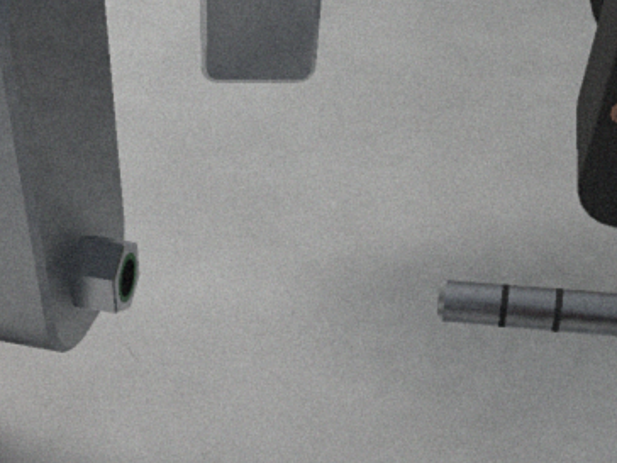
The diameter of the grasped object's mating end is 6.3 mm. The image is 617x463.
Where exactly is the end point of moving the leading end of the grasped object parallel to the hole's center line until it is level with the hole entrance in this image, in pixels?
[88, 243]

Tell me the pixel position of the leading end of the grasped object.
[438, 300]

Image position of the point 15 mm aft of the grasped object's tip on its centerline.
[542, 309]

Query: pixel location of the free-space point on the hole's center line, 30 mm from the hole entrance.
[287, 304]

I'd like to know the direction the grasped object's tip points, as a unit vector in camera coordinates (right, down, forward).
[-0.97, -0.11, 0.23]

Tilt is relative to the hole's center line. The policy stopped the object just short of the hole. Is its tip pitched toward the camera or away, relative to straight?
Its tip is pitched away from the camera.

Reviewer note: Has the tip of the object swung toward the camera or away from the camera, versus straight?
The tip has swung 4° away from the camera.

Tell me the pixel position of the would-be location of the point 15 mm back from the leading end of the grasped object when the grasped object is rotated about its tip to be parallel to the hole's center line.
[540, 317]

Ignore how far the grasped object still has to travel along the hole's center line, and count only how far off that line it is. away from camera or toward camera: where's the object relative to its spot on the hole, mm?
toward camera, 21.6 mm

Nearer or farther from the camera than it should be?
nearer

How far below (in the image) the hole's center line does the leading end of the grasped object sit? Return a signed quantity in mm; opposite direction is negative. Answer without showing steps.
-4.7

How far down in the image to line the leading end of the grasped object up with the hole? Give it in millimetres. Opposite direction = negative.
4.7

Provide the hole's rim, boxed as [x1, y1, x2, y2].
[120, 258, 134, 296]

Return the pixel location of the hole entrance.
[127, 277]
